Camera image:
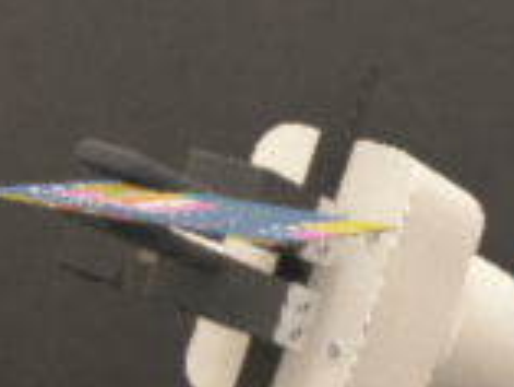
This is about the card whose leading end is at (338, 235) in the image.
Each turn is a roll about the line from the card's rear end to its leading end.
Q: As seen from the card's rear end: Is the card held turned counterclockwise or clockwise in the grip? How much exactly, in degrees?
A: 17° clockwise
